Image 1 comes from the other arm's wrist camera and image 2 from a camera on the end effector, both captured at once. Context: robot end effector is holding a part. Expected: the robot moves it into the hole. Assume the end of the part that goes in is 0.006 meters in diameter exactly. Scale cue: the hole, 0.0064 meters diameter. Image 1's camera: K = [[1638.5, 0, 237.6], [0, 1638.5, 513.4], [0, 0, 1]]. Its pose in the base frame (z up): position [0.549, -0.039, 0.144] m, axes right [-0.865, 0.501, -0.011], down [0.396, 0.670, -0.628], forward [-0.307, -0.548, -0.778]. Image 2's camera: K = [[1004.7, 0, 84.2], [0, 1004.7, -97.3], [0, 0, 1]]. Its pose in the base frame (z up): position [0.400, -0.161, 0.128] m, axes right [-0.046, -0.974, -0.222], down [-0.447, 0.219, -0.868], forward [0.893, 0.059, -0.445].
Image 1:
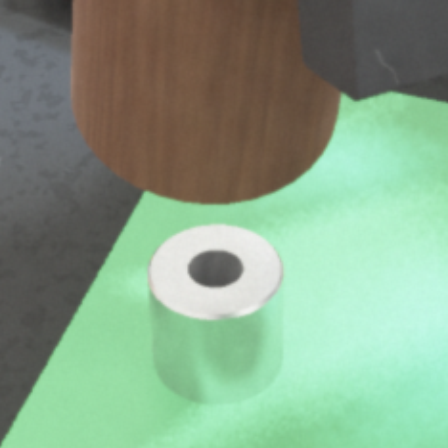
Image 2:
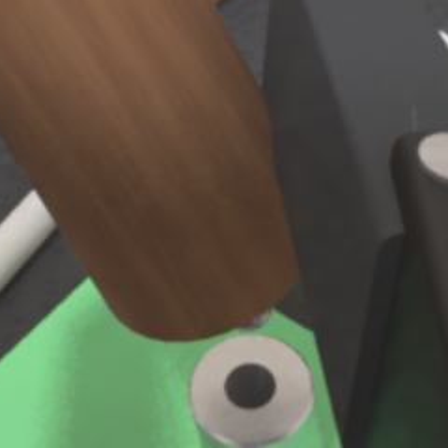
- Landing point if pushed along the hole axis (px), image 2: [265, 377]

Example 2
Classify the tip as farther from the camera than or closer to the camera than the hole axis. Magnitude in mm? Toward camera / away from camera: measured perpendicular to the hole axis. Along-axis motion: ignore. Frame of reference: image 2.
Farther, 0.8 mm

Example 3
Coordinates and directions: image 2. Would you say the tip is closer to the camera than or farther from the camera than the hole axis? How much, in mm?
Farther, 0.8 mm
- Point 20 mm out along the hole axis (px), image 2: [224, 271]
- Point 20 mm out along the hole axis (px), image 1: [211, 125]
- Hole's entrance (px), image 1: [215, 268]
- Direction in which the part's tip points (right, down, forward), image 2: [0.45, 0.80, 0.40]
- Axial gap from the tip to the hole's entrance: 11.9 mm
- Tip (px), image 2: [251, 311]
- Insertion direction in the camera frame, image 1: [0.01, 0.63, 0.78]
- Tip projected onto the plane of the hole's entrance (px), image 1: [200, 260]

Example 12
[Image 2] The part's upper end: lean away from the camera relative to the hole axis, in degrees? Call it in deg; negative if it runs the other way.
1.3
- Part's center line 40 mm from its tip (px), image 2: [104, 62]
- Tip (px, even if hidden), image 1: [197, 178]

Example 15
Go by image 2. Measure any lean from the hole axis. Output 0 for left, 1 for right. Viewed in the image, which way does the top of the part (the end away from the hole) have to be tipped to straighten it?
1
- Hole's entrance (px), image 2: [250, 385]
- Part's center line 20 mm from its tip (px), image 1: [210, 49]

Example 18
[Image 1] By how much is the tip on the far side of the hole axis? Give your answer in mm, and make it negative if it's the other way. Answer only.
1.5

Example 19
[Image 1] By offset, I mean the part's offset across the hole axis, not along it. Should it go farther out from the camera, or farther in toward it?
Farther in toward the camera, 1.5 mm.

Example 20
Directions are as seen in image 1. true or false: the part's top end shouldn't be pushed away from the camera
false

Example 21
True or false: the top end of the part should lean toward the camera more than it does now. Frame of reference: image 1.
False
